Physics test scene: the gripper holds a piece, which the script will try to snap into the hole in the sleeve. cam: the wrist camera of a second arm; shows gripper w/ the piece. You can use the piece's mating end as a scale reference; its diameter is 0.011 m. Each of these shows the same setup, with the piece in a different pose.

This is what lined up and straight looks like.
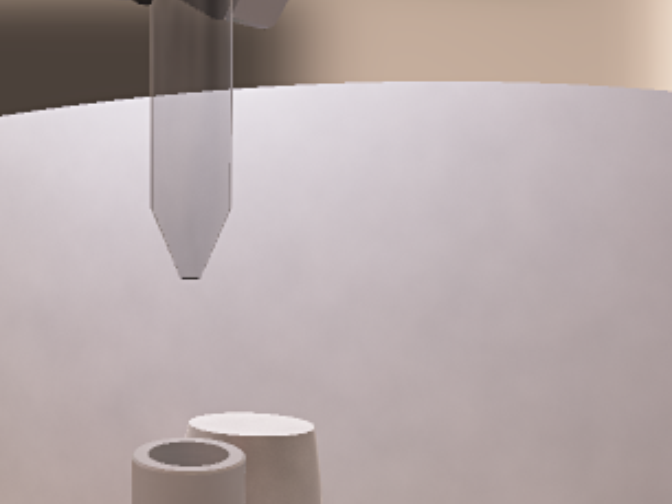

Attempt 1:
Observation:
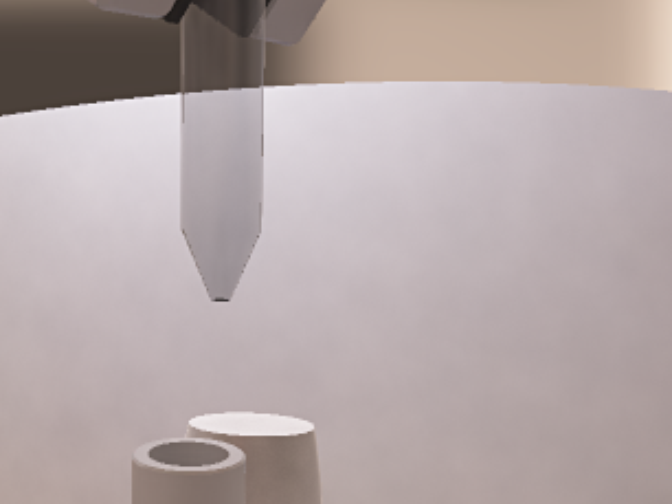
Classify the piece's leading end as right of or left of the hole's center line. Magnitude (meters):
0.0042 m right
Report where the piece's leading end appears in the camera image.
[220, 299]
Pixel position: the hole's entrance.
[188, 453]
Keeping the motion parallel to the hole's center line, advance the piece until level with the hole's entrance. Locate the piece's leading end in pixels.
[217, 453]

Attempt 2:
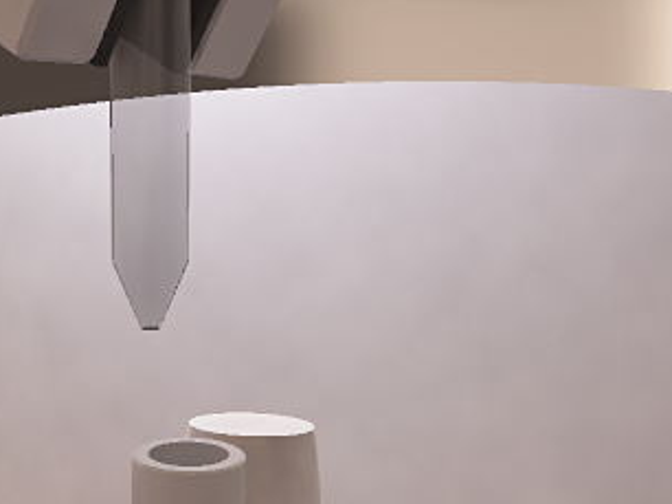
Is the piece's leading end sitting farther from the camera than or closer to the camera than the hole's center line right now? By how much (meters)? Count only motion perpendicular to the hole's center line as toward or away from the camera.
0.0042 m farther
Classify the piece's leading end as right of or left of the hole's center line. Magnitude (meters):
0.0056 m left
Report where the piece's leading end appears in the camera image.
[150, 328]
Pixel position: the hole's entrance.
[188, 453]
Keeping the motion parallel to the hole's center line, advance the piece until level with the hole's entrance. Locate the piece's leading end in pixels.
[150, 444]

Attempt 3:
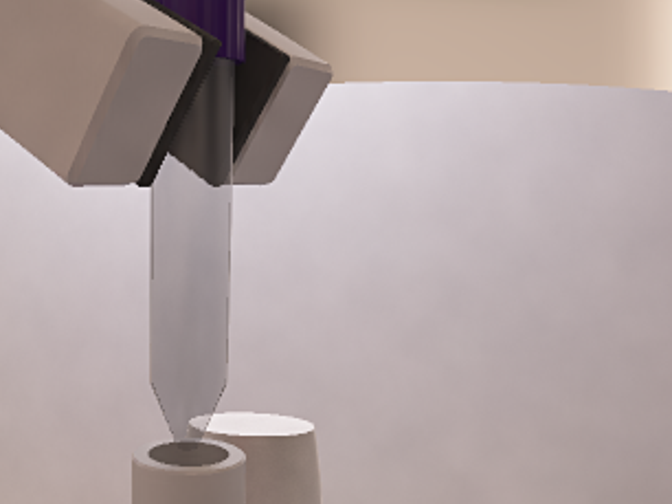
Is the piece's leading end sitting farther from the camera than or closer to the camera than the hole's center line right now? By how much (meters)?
0.0003 m closer
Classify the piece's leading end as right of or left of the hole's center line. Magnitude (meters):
0.0002 m left
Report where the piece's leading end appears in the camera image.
[187, 448]
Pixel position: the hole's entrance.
[188, 453]
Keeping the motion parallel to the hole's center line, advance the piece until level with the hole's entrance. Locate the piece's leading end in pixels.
[187, 454]

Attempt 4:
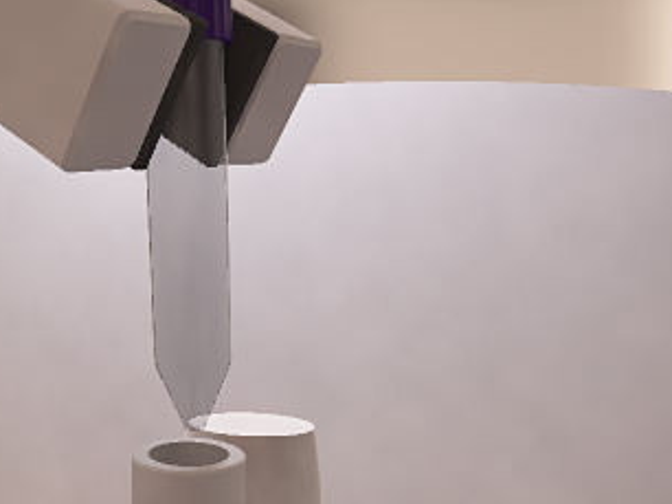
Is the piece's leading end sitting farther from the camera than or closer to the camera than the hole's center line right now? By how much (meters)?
0.0011 m farther
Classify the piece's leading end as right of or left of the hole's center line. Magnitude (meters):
0.0009 m right
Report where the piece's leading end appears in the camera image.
[194, 428]
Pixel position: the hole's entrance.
[188, 453]
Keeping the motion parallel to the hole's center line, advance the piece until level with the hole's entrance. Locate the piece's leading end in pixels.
[194, 451]

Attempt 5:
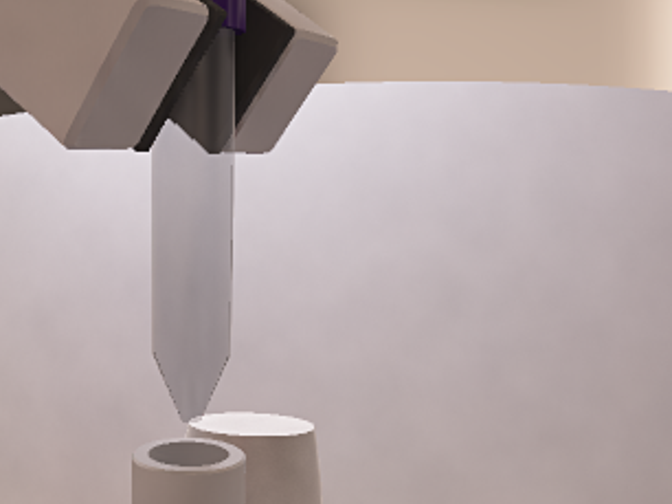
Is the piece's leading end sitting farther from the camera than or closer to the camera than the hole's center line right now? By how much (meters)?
0.0002 m closer
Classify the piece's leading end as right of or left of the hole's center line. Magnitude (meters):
0.0003 m right
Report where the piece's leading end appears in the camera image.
[190, 420]
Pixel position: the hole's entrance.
[188, 453]
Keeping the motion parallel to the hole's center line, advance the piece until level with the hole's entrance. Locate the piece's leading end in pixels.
[190, 454]

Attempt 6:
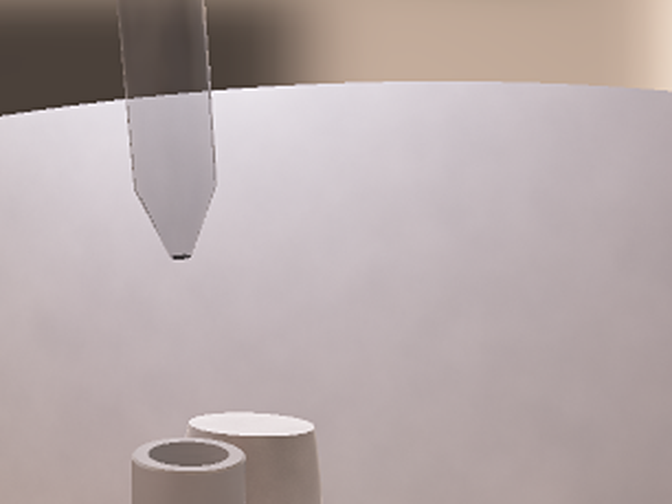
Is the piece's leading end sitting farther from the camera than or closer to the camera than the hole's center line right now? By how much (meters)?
0.0018 m closer
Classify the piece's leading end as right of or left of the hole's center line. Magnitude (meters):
0.0013 m left
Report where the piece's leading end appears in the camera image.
[180, 257]
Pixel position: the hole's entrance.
[188, 453]
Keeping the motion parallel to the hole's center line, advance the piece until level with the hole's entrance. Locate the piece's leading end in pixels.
[179, 457]

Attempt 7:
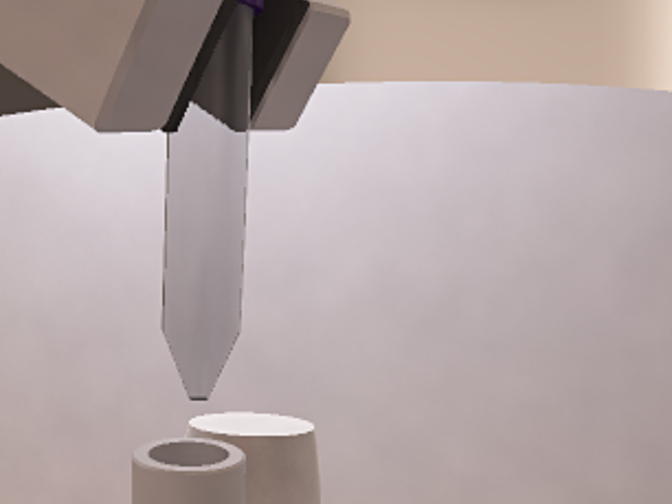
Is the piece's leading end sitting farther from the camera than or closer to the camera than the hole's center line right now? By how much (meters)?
0.0012 m closer
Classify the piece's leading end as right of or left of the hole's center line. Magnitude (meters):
0.0013 m right
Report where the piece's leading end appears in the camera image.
[198, 398]
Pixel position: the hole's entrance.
[188, 453]
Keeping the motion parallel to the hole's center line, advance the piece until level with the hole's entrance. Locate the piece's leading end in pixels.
[197, 456]
